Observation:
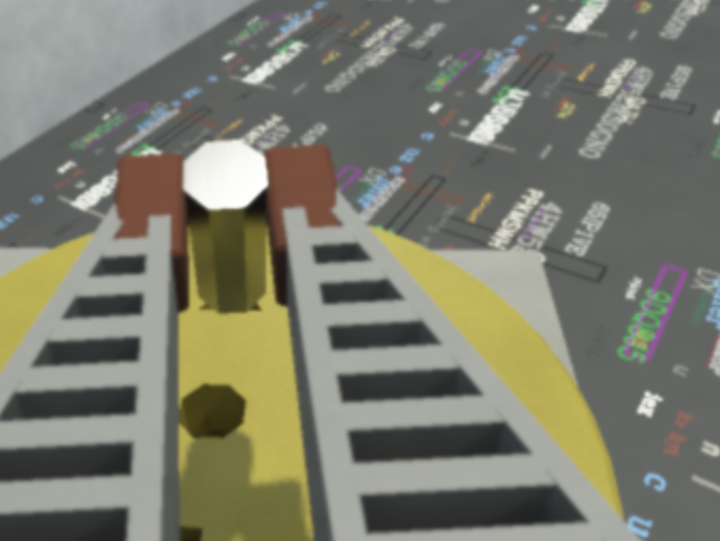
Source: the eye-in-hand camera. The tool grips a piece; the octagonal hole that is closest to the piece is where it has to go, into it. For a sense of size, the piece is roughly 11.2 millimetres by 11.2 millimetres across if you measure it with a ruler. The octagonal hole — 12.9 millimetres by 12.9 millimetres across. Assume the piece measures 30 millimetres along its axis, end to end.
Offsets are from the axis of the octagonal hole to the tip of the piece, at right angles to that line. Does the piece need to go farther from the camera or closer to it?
Farther from the camera, by 6 mm.
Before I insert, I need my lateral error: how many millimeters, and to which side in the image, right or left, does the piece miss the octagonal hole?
7 mm, right
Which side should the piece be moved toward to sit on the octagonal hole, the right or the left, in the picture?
left
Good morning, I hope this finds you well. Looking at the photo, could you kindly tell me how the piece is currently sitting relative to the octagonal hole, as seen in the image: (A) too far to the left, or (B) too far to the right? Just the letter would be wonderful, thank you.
B
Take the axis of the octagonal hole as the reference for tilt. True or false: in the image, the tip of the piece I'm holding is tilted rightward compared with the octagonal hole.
False
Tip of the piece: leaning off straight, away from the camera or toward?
Away
